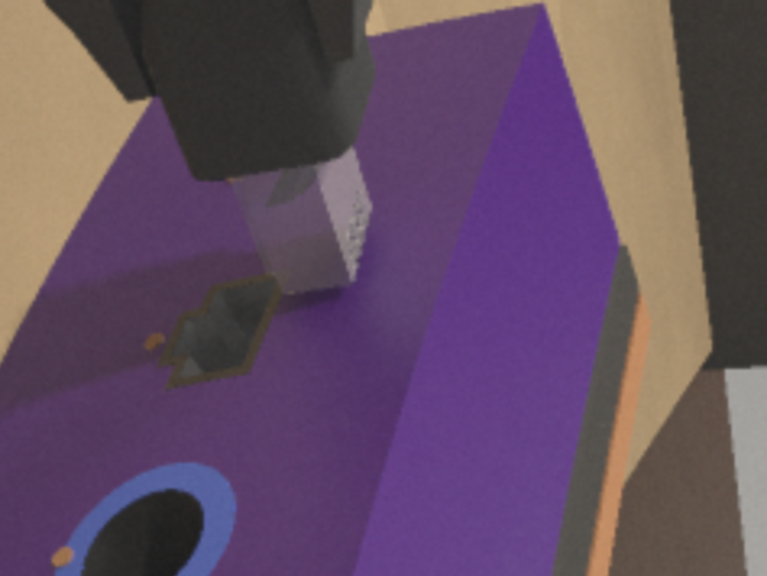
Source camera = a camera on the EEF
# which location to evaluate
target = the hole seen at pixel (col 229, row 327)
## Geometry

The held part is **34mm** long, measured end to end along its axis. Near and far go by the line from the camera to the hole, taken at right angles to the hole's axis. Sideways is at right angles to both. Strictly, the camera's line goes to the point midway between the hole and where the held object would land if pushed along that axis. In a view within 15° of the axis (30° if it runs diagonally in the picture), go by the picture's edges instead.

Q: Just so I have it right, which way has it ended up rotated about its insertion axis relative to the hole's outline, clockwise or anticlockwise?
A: Anticlockwise
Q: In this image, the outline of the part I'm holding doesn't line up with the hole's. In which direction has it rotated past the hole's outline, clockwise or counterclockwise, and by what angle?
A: Counterclockwise, 6°.
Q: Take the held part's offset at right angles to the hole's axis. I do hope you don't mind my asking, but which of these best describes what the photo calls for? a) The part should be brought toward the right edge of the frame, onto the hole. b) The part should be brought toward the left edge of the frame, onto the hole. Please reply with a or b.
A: b
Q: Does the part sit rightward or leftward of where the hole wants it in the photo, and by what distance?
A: Rightward, 11.4 mm
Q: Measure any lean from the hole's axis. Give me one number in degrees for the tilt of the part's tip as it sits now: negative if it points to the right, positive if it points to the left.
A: +7°
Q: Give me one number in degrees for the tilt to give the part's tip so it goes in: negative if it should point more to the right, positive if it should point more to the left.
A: -7°
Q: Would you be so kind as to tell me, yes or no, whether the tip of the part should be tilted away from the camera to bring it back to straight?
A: No
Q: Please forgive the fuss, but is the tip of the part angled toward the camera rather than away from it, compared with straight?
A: No
